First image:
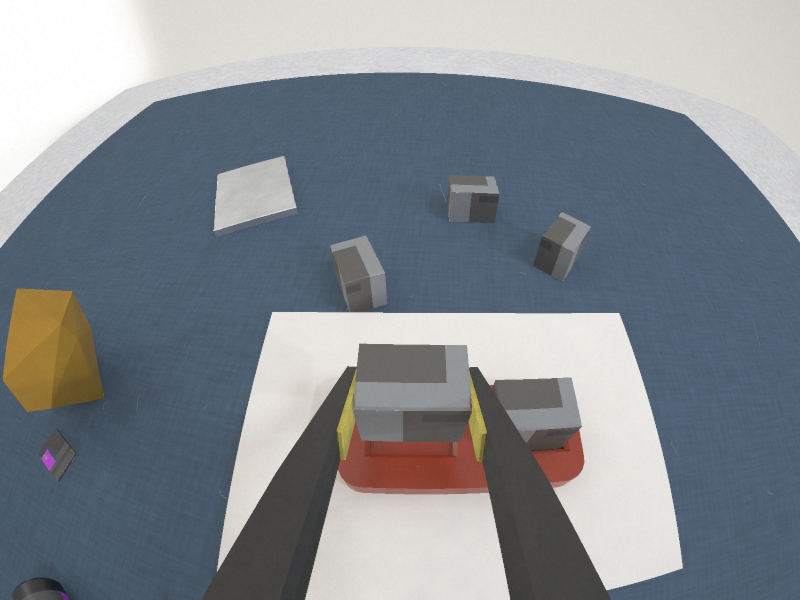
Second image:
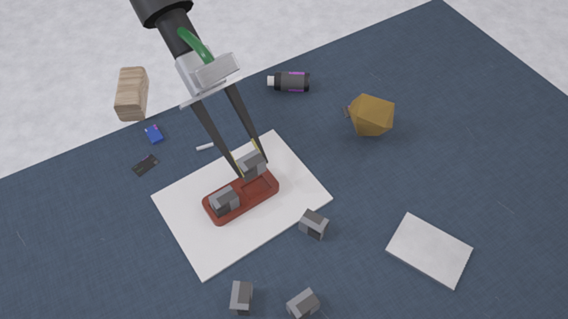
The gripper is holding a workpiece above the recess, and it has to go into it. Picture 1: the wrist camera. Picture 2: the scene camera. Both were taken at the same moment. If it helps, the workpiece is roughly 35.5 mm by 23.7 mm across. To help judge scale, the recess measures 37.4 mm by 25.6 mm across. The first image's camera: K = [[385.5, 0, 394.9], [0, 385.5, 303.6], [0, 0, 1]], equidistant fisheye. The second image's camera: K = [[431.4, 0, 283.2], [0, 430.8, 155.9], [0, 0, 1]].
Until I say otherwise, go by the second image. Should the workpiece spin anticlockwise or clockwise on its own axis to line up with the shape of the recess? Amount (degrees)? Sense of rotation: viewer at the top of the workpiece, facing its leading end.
0°

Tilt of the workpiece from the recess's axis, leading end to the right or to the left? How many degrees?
1° right

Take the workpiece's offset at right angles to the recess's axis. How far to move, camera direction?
7 mm toward the camera.

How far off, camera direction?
7 mm too far from the camera.

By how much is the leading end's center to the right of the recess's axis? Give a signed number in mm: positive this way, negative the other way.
-3

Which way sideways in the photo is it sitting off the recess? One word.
left
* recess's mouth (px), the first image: (411, 427)
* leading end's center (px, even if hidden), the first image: (411, 412)
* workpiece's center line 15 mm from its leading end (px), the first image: (412, 395)
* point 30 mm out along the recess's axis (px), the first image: (411, 398)
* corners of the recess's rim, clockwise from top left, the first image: (372, 401), (451, 402), (453, 453), (368, 452)
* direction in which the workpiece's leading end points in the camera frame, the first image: [0.02, 0.64, 0.77]
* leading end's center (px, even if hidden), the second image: (251, 171)
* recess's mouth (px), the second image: (256, 186)
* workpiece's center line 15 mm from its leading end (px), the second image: (251, 165)
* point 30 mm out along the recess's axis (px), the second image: (254, 175)
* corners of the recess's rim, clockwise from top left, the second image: (240, 186), (261, 174), (271, 186), (250, 199)
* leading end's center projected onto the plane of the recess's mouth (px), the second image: (253, 183)
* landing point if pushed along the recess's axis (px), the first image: (411, 442)
